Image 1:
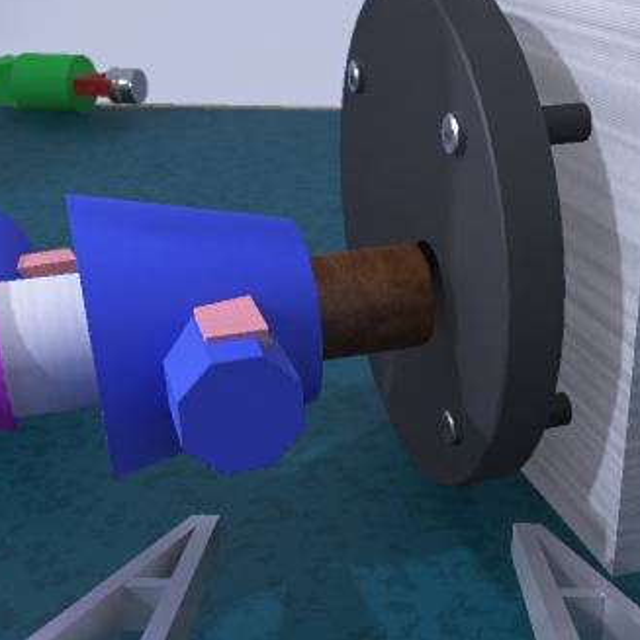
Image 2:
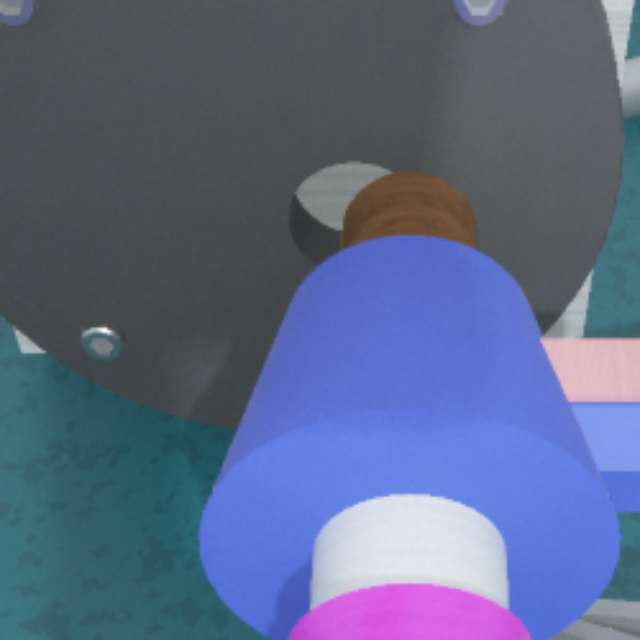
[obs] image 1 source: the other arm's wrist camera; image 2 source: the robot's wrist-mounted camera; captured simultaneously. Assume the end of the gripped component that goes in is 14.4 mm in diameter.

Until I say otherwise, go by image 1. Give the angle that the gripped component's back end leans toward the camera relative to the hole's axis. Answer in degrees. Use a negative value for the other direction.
0
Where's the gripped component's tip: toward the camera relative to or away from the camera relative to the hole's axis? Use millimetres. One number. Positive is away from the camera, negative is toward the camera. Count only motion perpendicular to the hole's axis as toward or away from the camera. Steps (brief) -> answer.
Image 1: leading end at (418, 294), hole at (427, 291)
Image 2: leading end at (409, 227), hole at (356, 222)
Let g be the gap along the axis, d the offset away from image 1's camera, and s the offset downward in image 1
s ≈ 0.3 mm
In image 1 it looks 1.3 mm out along the axis: 0.95 g + 0.31 d = 1.3
In image 2 it looks 5.7 mm across the axis (right is positive): -0.9 d + 0.44 s = 5.7
Solving: g = 3.4 mm, d = -6.2 mm
=> -6.2
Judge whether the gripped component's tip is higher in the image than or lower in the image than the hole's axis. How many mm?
0.3 mm lower
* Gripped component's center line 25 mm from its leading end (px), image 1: (241, 318)
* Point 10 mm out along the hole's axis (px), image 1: (361, 299)
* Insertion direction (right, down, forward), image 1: [0.95, -0.16, 0.26]
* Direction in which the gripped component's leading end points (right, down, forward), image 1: [0.95, -0.16, 0.26]
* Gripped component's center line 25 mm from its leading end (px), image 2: (409, 396)
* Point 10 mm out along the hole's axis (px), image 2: (354, 284)
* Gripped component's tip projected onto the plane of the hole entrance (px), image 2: (409, 207)
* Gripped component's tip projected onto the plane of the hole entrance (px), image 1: (441, 291)
